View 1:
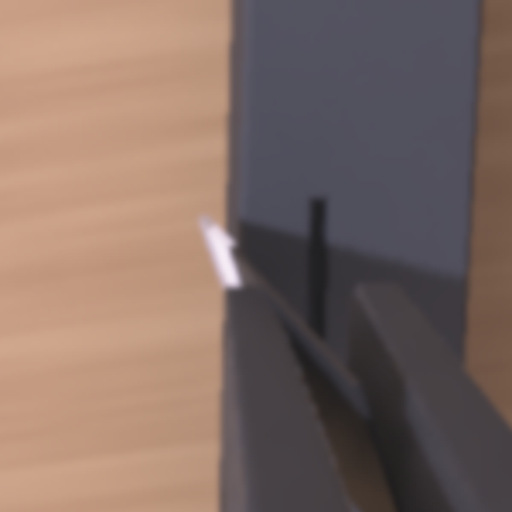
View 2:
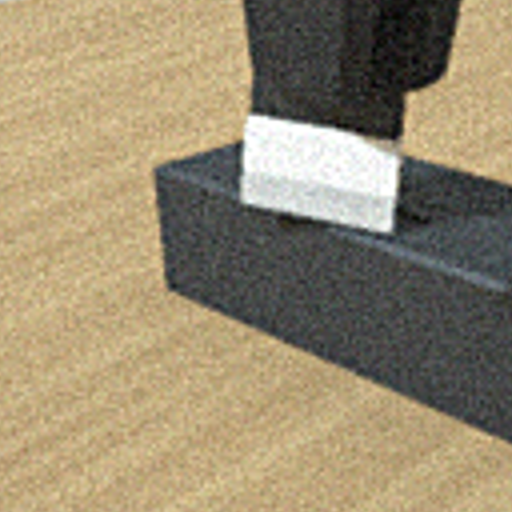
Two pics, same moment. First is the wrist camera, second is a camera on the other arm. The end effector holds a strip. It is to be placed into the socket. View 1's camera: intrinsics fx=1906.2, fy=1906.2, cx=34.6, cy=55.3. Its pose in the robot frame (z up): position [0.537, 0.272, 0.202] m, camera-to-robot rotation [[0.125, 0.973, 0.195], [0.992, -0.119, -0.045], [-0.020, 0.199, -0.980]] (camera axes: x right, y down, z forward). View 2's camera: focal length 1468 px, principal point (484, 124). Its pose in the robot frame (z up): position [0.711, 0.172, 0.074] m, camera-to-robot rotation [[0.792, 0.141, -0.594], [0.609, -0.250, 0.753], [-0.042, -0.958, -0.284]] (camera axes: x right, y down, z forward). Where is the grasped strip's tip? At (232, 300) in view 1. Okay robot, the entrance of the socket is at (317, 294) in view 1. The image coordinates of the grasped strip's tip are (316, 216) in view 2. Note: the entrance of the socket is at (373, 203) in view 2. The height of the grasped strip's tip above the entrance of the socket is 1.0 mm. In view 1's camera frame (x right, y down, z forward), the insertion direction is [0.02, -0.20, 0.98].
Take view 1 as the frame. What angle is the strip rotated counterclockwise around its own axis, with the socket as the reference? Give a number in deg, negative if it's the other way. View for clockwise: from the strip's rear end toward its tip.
20
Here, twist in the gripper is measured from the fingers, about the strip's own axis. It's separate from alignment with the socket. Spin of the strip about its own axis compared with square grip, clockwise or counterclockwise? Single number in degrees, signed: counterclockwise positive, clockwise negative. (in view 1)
20
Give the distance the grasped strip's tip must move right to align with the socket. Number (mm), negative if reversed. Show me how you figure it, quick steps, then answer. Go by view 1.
Tip at (232, 300), socket at (317, 294)
Gap along the axis ≈ 1.0 mm
Pushed straight in, it lands at (231, 297)
Its miss has a component of 82.6 px left
Scale that way ≈ 9.89 px/mm
Offset = 82.6 / 9.89 = 8.4 mm
=> 8.4
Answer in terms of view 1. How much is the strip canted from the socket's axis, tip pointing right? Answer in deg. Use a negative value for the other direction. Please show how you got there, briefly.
Tip at (232, 300)
30 mm back along its center line: (328, 414)
If it were straight, that would be at (260, 414)
The difference has a component of 64.1 px right
At about 11.69 px/mm, that's 64.1 / 11.69 = 5.5 mm
Its rear end leans asin(5.5 / 30) = 11° that way, so its tip points left
=> -11
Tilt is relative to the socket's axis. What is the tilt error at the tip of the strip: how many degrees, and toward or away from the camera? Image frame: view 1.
4° toward the camera
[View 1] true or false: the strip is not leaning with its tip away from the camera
true
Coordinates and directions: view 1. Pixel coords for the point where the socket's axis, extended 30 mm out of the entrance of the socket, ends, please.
(360, 406)
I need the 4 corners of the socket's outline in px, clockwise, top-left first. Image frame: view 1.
(312, 199), (328, 199), (322, 387), (306, 387)
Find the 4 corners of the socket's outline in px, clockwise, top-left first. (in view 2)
(313, 187), (324, 184), (438, 220), (427, 224)
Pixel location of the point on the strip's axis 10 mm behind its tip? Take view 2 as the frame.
(323, 128)
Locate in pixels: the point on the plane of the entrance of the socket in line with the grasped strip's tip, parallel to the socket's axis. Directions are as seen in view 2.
(316, 224)
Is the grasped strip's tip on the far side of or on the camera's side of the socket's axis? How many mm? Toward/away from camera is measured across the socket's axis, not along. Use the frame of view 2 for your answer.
5.7 mm to the camera's side
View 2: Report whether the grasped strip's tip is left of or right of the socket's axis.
left
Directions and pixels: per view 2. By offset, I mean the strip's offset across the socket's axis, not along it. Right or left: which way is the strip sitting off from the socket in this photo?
left
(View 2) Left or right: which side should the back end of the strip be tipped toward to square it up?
Left
